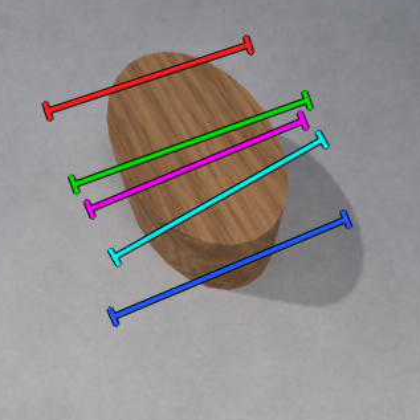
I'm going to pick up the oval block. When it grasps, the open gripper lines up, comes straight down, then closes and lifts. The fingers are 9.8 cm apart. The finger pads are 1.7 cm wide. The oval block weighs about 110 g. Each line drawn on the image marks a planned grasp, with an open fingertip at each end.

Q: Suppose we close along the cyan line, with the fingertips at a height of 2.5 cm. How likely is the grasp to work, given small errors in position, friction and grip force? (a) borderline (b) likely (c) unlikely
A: b
